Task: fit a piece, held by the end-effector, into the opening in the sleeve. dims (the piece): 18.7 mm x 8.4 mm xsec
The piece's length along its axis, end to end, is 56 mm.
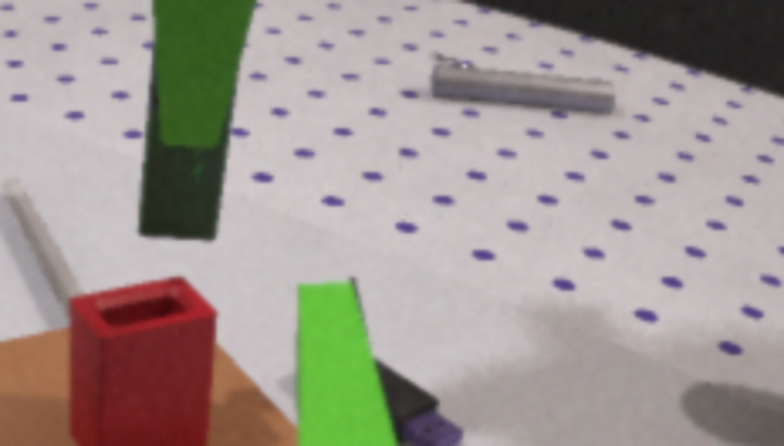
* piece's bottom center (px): (176, 229)
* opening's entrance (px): (143, 305)
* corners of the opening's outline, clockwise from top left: (95, 303), (172, 288), (190, 307), (112, 323)
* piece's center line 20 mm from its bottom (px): (184, 161)
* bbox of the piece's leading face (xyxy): [139, 217, 214, 241]
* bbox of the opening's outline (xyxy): [95, 288, 190, 323]
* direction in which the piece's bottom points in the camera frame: [-0.08, 0.70, 0.71]
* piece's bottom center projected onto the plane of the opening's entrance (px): (174, 276)
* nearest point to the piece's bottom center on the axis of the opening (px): (145, 257)
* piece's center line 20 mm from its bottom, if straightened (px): (180, 152)
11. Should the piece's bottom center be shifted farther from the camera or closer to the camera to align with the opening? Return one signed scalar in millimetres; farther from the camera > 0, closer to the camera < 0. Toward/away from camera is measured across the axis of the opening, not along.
-14.9
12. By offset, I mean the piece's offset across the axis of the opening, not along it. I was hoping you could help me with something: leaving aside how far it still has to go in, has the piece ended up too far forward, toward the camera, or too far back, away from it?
back
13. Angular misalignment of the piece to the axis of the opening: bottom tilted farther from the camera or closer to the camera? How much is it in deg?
farther, 11 deg
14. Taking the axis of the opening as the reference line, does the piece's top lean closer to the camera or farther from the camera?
closer
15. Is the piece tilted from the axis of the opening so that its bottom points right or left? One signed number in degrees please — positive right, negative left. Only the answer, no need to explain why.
-2
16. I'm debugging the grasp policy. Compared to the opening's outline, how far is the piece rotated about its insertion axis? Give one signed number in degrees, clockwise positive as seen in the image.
25°
